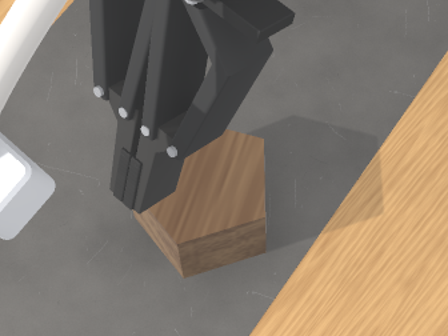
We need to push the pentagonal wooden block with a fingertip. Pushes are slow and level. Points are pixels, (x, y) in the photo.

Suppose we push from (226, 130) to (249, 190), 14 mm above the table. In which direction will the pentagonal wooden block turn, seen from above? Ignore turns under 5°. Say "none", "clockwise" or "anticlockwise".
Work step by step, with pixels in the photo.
In the photo, it goes mostly down.
The center of mass is at (204, 197). Projected to the push's height, it's at (205, 204).
The push's line passes right of the center of mass.
Pushing down, right of the center of mass, turns it clockwise.
Answer: clockwise
